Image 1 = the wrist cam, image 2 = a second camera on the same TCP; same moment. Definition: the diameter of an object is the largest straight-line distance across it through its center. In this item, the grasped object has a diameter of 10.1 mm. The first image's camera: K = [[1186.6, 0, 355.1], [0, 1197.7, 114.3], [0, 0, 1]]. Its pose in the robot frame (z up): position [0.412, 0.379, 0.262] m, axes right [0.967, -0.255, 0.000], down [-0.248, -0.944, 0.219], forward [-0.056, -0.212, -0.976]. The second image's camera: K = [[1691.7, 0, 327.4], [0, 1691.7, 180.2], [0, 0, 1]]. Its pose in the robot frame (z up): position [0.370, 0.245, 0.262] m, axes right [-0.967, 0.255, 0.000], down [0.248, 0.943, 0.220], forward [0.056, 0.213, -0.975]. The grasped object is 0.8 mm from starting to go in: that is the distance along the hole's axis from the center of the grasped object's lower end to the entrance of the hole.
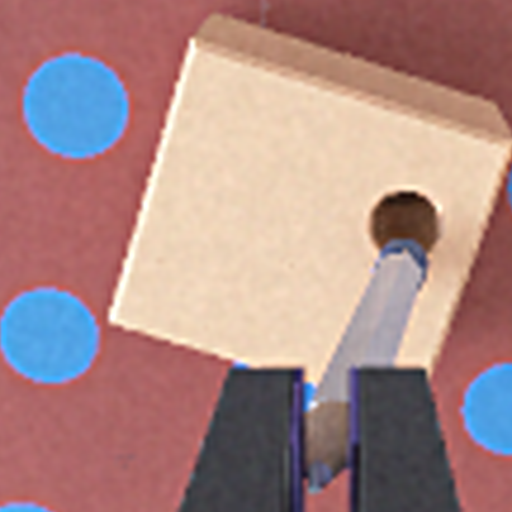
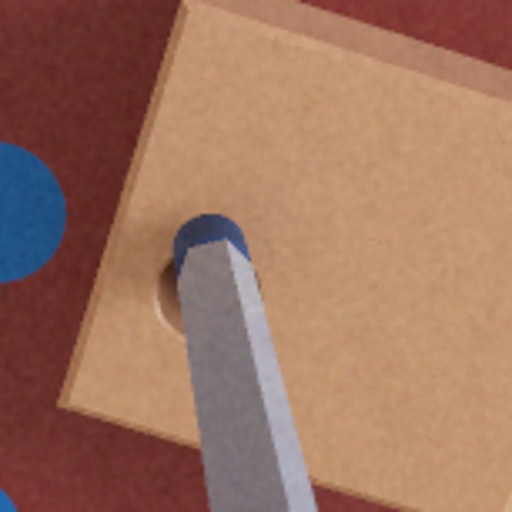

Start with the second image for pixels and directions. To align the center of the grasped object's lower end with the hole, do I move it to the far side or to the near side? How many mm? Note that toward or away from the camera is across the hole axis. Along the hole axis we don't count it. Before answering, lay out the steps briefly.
The second image: leading end at (208, 246), hole at (207, 295)
The first image: leading end at (403, 262), hole at (406, 225)
Let g be the gap along the axis, d the offset away from the second image's camera, and s the offset to the right in the second image
s ≈ -1.4 mm
In the second image it looks -6.7 mm out along the axis: 0.29 g + 0.96 d + 0.01 s = -6.7
In the first image it looks 7.1 mm out along the axis: 0.31 g - 0.88 d - 0.36 s = 7.1
Solving: g = 0.8 mm, d = -7.2 mm
So: 7.2 mm to the far side
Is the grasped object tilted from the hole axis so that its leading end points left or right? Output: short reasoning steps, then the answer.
Leading end at (208, 246)
50 mm back along its center line: (241, 405)
If it were straight, that would be at (177, 365)
The difference has a component of 72.5 px right
At about 9.2 px/mm, that's 72.5 / 9.2 = 7.9 mm
Its rear end leans asin(7.9 / 50) = 9° that way, so its leading end points left
So: left
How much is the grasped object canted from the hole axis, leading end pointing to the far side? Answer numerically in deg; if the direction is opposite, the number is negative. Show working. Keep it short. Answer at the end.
Leading end at (208, 246)
50 mm back along its center line: (241, 405)
If it were straight, that would be at (177, 365)
The difference has a component of 26.1 px to the far side
At about 8.72 px/mm, that's 26.1 / 8.72 = 3.0 mm
Its rear end leans asin(3.0 / 50) = 3° that way, so its leading end points to the near side
So: -3
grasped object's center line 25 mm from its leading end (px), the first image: (390, 297)
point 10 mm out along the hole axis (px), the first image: (408, 242)
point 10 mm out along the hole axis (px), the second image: (201, 317)
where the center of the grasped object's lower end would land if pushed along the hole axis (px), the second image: (209, 244)
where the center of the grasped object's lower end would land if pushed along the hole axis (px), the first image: (403, 261)
